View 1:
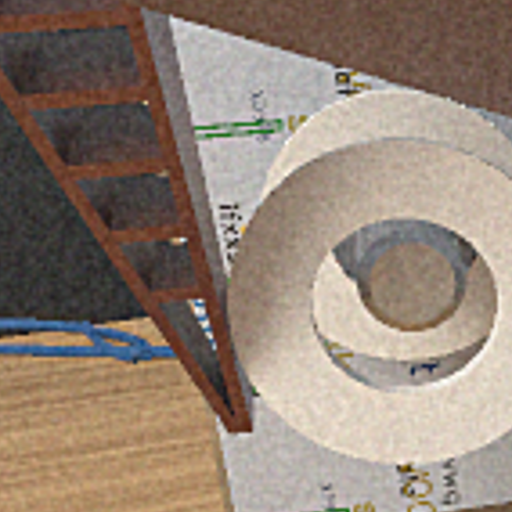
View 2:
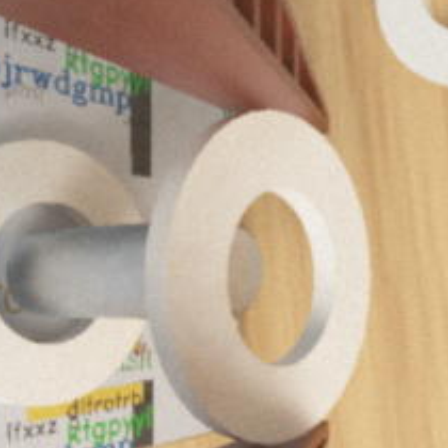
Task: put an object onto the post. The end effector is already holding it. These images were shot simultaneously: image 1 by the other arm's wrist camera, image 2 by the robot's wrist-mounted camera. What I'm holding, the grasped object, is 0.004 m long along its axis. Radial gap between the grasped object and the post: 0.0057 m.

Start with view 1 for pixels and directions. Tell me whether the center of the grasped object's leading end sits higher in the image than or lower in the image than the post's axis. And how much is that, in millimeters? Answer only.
lower, 1.9 mm
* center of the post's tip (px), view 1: (412, 283)
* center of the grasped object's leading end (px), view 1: (406, 301)
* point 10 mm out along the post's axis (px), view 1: (414, 297)
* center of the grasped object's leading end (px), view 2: (264, 277)
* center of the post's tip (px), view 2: (237, 269)
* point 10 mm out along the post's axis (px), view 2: (285, 268)
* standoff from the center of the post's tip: 4.3 mm
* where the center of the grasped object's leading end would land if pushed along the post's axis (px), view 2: (245, 277)
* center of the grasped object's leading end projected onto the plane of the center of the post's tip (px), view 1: (405, 295)
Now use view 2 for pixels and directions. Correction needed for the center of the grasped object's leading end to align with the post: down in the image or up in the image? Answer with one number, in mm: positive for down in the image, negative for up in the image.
-1.4
